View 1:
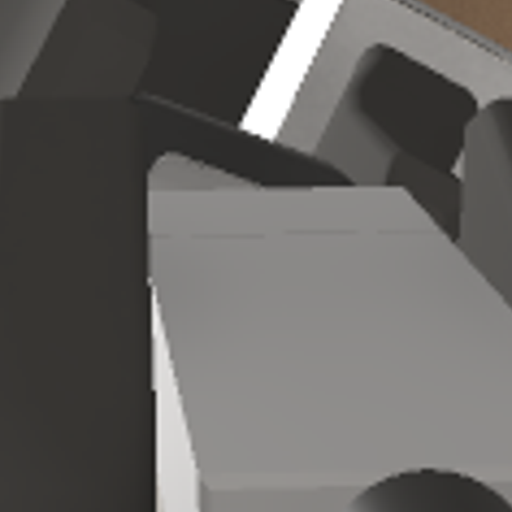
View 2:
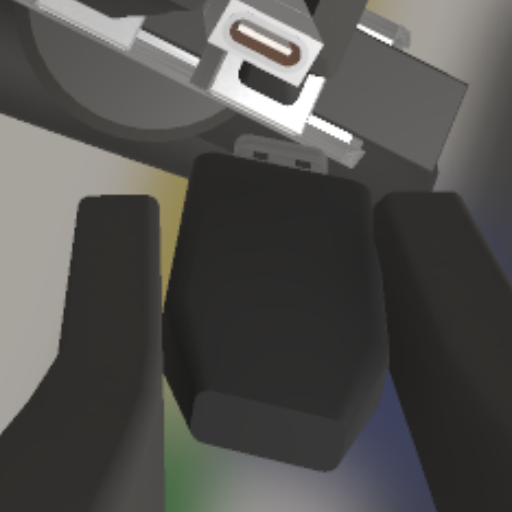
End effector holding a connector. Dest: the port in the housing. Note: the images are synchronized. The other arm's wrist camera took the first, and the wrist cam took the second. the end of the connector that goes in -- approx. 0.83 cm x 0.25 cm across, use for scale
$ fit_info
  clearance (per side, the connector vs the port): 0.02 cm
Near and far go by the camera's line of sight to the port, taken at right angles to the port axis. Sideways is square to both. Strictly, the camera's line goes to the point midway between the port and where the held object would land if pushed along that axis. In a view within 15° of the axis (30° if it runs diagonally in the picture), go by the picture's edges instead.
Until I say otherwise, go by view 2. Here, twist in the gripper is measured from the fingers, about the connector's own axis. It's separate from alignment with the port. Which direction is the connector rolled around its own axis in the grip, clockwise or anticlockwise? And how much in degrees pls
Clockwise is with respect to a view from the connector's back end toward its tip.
Clockwise, 8 deg
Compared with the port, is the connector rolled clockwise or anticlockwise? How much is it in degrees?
Anticlockwise, 20 deg
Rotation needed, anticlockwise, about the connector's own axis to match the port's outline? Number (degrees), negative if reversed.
-20
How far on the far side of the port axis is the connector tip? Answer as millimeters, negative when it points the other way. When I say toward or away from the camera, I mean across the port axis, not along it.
2
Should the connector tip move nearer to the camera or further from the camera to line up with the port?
Nearer
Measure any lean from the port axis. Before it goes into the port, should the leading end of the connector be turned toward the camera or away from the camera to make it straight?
away
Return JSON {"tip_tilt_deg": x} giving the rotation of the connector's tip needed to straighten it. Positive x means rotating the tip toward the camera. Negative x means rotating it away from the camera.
{"tip_tilt_deg": -2}
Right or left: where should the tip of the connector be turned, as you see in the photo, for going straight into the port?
left
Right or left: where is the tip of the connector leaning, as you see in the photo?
right
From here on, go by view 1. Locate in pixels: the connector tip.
(221, 203)
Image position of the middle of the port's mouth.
(268, 260)
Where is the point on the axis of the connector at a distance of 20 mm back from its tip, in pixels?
(221, 183)
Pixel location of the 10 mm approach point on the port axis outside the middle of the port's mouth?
(242, 208)
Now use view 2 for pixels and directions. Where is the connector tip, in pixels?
(280, 151)
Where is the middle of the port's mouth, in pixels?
(265, 42)
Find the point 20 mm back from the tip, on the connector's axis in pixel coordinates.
(272, 308)
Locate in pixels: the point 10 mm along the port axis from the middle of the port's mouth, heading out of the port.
(276, 80)
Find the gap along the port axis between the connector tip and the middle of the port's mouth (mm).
21 mm
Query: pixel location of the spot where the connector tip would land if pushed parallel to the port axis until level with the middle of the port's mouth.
(255, 58)
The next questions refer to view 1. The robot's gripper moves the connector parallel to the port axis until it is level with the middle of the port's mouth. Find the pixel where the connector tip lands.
(270, 315)
